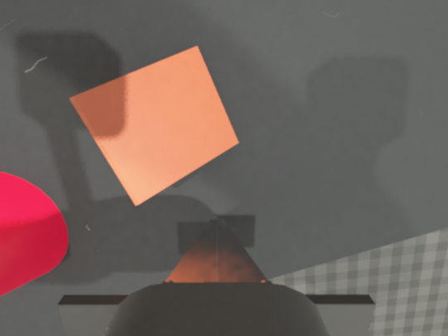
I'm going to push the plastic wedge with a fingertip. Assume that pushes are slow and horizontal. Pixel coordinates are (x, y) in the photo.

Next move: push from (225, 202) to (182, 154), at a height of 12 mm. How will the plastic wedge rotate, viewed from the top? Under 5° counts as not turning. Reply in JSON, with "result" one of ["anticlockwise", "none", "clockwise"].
{"result": "none"}
